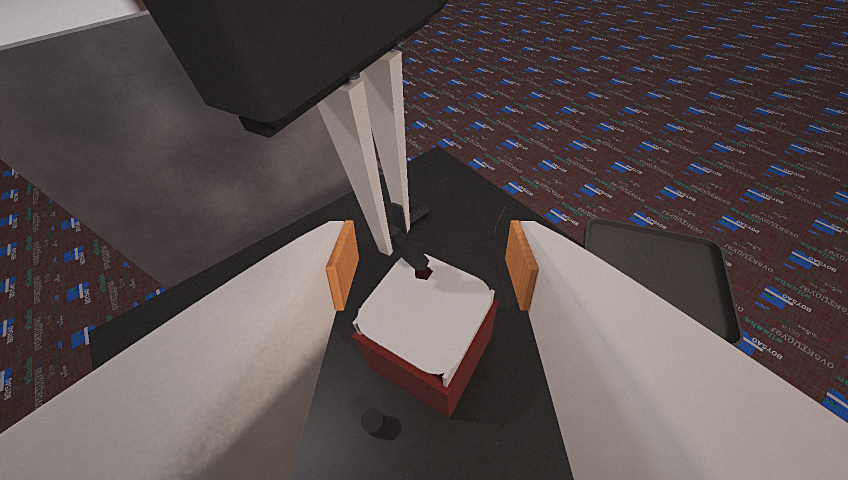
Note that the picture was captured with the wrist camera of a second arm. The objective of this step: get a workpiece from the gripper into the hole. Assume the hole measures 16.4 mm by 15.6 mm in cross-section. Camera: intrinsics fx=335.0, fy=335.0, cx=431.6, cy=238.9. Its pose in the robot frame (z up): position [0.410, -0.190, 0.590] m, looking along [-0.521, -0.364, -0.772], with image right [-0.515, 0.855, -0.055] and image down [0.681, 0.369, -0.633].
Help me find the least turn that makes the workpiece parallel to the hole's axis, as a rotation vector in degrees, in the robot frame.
[-13, -17, 0]
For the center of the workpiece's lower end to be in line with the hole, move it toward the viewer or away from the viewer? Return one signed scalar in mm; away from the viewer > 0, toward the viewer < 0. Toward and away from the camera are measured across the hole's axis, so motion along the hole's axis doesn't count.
0.3
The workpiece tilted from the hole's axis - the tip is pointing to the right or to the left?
Right
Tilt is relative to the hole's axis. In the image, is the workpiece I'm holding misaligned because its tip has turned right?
Yes
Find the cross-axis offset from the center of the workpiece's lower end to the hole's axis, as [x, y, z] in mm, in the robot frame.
[-0.5, 0.1, 0.0]
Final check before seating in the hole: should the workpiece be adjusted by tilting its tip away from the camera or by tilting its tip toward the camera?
It should be adjusted by tilting its tip 5.8° toward the camera.
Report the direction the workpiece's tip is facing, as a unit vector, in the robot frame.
[-0.30, 0.22, -0.93]
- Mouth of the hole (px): (423, 272)
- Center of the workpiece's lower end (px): (421, 263)
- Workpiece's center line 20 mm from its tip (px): (410, 252)
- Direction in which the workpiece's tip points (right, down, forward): [0.39, 0.47, 0.79]
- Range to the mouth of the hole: 28.3 cm
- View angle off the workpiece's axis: 35.9°
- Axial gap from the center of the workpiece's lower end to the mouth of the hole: 13.3 mm
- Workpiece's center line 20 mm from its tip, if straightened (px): (419, 248)
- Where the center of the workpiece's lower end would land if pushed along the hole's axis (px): (422, 272)
